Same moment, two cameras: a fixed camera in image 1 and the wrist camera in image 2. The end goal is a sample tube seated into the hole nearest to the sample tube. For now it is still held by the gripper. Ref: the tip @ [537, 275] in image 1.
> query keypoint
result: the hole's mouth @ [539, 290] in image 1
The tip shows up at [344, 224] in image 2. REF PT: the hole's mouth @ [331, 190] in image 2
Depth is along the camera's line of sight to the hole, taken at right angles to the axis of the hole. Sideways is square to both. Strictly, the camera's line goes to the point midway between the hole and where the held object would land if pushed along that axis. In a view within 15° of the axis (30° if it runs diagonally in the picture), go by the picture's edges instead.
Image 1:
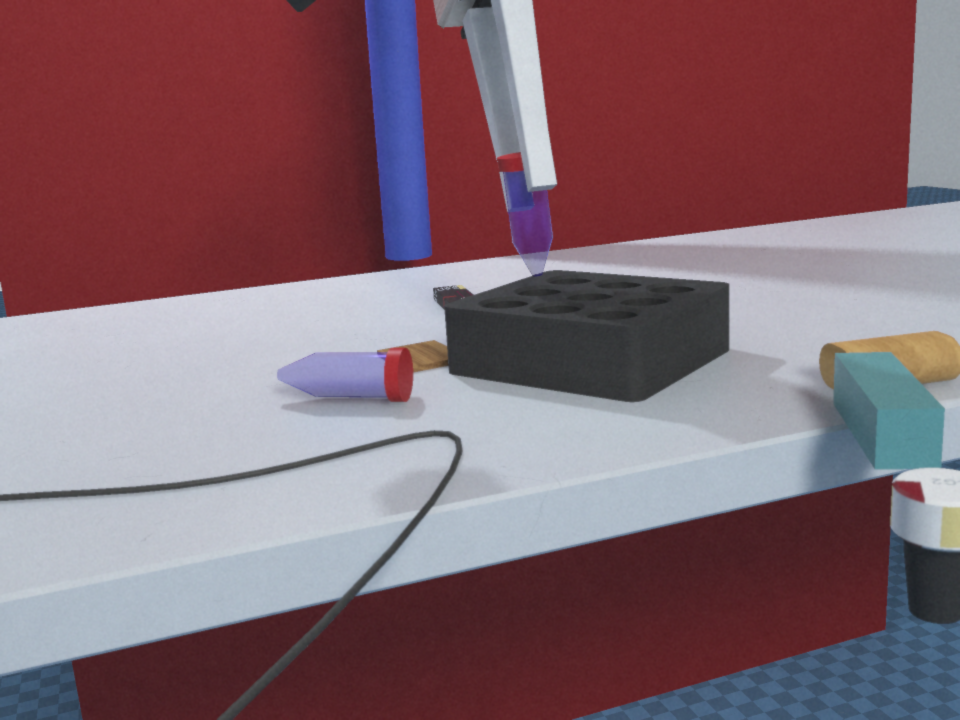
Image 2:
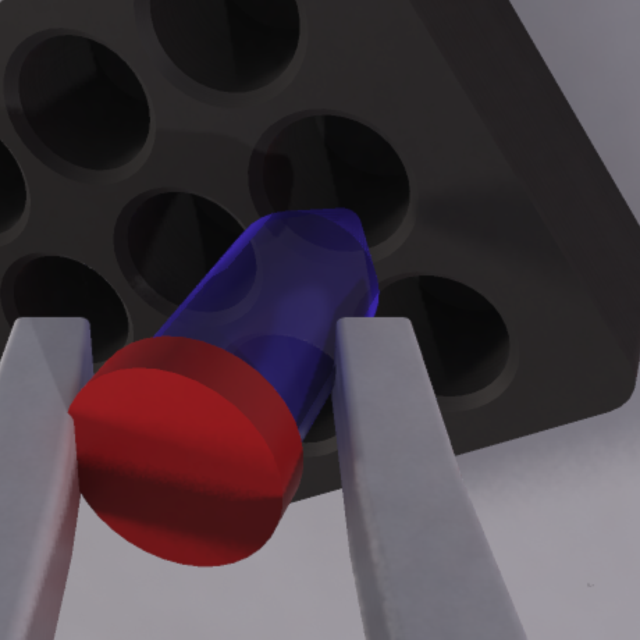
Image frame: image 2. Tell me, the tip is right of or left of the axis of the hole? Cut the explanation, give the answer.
right
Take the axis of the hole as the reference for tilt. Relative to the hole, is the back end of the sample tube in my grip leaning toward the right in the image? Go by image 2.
No
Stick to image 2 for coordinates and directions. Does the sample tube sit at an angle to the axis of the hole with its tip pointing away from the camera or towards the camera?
away
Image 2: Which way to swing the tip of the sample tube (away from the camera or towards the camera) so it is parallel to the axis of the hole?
towards
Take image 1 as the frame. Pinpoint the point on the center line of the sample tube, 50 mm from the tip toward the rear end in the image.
[526, 189]
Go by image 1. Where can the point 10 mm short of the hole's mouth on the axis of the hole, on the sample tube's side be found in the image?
[538, 273]
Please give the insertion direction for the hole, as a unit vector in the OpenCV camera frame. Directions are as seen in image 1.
[0.06, 0.96, 0.26]
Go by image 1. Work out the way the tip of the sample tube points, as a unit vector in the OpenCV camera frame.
[0.14, 0.95, 0.29]
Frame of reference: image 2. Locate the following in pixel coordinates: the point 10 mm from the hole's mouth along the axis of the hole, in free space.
[313, 219]
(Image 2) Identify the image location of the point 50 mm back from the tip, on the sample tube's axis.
[231, 383]
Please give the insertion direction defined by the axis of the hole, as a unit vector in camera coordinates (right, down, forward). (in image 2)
[0.36, -0.54, 0.76]
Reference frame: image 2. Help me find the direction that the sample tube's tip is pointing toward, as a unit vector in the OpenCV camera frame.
[0.37, -0.47, 0.80]
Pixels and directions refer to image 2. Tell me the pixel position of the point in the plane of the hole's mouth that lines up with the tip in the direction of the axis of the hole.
[358, 200]
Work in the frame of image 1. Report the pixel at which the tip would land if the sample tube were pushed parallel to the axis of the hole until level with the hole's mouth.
[537, 288]
